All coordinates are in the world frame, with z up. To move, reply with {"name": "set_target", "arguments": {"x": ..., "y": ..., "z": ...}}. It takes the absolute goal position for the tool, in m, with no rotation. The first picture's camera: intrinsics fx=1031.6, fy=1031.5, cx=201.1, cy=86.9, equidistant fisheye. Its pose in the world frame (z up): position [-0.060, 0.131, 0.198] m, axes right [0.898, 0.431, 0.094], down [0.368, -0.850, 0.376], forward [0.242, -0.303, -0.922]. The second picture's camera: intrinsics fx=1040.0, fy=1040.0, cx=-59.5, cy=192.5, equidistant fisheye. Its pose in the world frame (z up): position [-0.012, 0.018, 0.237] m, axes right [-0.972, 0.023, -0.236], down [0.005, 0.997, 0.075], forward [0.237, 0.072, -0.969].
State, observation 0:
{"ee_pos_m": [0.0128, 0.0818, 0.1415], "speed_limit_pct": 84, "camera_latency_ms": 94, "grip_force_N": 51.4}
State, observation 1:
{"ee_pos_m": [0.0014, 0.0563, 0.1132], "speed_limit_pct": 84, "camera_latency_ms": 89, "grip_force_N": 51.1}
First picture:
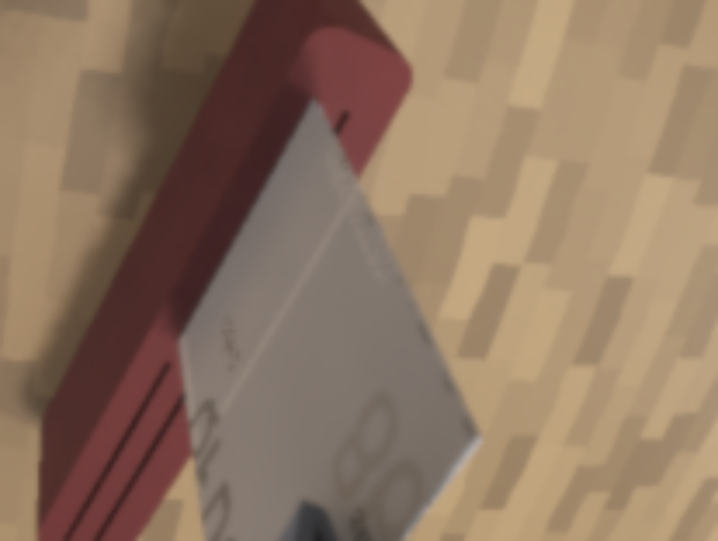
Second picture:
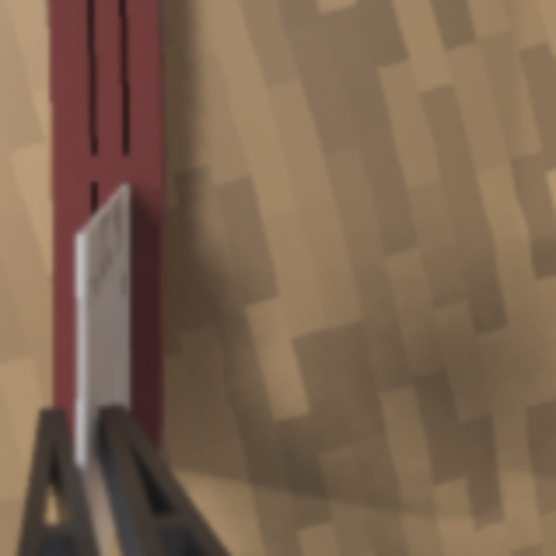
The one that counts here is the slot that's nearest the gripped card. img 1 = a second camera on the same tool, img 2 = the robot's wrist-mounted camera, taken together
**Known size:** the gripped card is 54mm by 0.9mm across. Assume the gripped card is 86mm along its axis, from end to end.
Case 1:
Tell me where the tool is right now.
[0.0014, 0.0563, 0.1132]
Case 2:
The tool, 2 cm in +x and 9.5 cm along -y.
{"name": "set_target", "arguments": {"x": 0.0214, "y": -0.0387, "z": 0.1132}}
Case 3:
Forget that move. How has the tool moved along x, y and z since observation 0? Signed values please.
[-0.0114, -0.0255, -0.0283]
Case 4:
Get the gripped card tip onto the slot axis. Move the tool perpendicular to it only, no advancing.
{"name": "set_target", "arguments": {"x": 0.0015, "y": 0.0562, "z": 0.1132}}
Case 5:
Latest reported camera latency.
89 ms
